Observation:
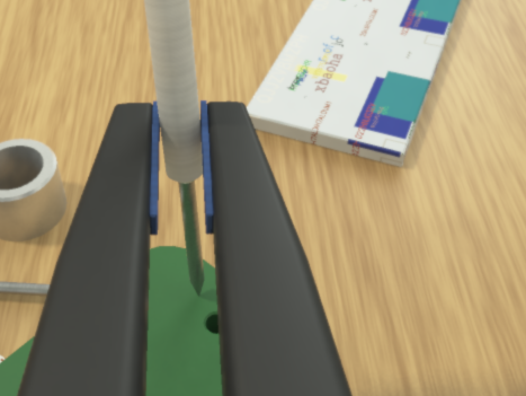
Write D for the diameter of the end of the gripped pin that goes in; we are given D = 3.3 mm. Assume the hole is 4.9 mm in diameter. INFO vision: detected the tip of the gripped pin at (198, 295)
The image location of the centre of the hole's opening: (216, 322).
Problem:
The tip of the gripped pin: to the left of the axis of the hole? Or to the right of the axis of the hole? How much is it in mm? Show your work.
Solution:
Bottom at (198, 295), hole at (216, 322)
Gap along the axis ≈ 0.2 mm
Pushed straight in, it lands at (198, 295)
Its miss has a component of 15.6 px left
Scale that way ≈ 4.59 px/mm
Offset = 15.6 / 4.59 = 3.4 mm
Final answer: 3.4 mm left

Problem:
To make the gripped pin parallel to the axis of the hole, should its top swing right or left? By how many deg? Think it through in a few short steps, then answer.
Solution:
Bottom at (198, 295)
50 mm back along its center line: (178, 104)
If it were straight, that would be at (182, 126)
The difference has a component of 3.0 px left
At about 5.49 px/mm, that's 3.0 / 5.49 = 0.5 mm
Its top leans asin(0.5 / 50) = 1° that way, so its bottom points right
Final answer: 1° right

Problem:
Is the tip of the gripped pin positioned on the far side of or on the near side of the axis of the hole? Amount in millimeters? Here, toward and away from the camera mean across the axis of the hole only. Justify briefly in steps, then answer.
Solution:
Bottom at (198, 295), hole at (216, 322)
Gap along the axis ≈ 0.2 mm
Pushed straight in, it lands at (198, 295)
Its miss has a component of 28.4 px to the far side
Scale that way ≈ 3.92 px/mm
Offset = 28.4 / 3.92 = 7.2 mm
Final answer: 7.2 mm to the far side

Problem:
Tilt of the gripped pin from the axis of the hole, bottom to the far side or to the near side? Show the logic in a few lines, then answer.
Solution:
If it were straight, the gripped pin would be seen about 36° from end-on
It's seen about 43° from end-on
Its top leans 43 - 36 = 7° to the far side, so its bottom points to the near side
Final answer: near side

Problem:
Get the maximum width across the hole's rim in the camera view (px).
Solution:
23

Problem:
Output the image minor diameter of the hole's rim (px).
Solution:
20

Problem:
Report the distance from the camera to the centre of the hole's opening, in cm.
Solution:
16.8 cm

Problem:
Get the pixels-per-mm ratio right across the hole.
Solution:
4.7

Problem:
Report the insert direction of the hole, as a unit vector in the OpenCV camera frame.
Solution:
[0.06, 0.76, 0.64]

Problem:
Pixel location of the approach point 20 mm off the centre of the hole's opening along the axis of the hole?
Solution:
(212, 263)

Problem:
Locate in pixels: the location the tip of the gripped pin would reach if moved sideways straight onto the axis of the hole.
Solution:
(216, 322)
